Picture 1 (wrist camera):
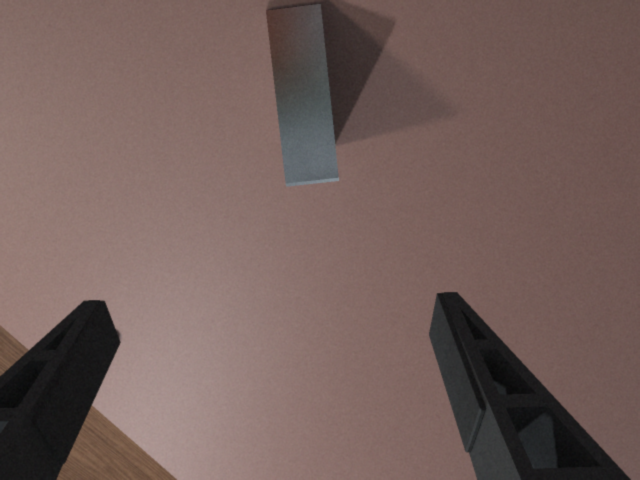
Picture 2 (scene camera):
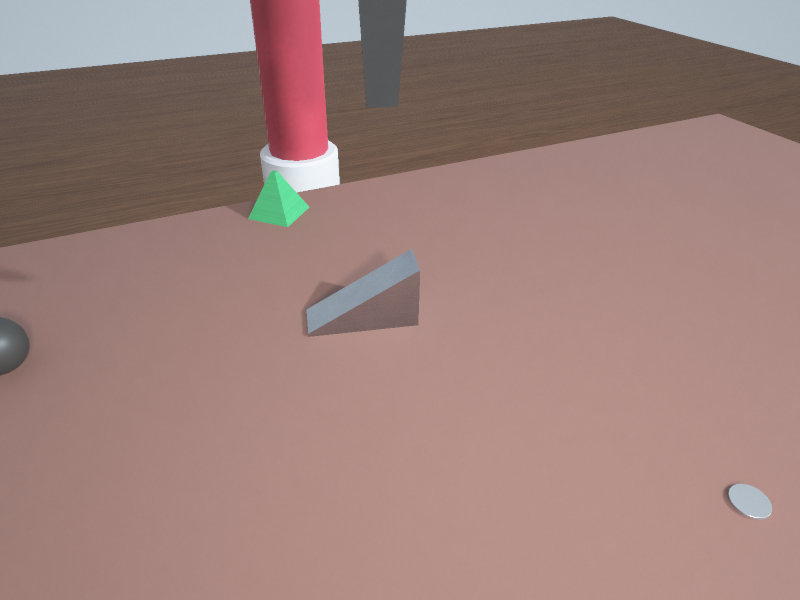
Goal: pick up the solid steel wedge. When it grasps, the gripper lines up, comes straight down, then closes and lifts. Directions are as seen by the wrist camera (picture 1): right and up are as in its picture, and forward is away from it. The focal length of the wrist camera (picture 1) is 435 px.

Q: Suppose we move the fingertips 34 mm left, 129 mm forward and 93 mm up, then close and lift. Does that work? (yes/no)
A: no

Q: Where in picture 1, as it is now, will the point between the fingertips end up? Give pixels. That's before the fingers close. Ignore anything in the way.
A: (238, 115)

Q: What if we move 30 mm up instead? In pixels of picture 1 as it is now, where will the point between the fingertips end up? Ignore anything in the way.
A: (274, 211)

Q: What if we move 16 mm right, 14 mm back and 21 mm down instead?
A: (333, 416)
